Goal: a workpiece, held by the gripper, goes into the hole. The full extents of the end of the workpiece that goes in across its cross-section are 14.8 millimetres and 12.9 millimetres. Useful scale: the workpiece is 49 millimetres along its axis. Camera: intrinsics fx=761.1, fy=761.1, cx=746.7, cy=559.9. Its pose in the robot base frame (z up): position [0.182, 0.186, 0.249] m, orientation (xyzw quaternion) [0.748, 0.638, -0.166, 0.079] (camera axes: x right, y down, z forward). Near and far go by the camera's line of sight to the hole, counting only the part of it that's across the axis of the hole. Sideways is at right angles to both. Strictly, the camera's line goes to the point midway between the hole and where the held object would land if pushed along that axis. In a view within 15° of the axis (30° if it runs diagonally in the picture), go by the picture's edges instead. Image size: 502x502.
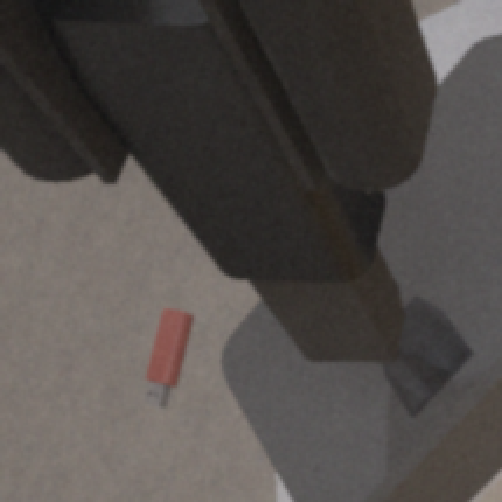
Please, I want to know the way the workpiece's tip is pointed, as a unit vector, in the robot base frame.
[0.25, -0.42, -0.87]
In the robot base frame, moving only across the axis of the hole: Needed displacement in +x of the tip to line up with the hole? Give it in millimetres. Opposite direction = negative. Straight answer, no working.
+0.2
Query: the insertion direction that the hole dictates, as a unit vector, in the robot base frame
[0.00, 0.00, -1.00]
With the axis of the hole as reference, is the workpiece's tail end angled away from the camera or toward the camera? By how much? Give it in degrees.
Toward, 13 degrees
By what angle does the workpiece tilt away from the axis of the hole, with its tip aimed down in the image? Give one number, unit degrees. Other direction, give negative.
+26
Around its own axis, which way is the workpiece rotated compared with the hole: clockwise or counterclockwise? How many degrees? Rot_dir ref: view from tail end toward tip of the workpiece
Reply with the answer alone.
Clockwise, 35 degrees
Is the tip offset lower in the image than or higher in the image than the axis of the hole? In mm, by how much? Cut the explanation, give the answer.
Higher, 0.1 mm
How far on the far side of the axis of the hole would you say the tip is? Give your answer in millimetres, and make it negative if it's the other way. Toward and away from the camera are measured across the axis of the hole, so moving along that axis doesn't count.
+0.3
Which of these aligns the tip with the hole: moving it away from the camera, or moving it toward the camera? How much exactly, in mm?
Toward, 0.3 mm
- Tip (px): [361, 324]
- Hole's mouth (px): [418, 351]
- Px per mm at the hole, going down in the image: 6.0
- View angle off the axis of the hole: 48 degrees
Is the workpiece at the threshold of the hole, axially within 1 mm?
No
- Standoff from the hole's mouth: 11.5 mm
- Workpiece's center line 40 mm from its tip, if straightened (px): [49, 178]
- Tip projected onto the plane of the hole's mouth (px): [417, 350]
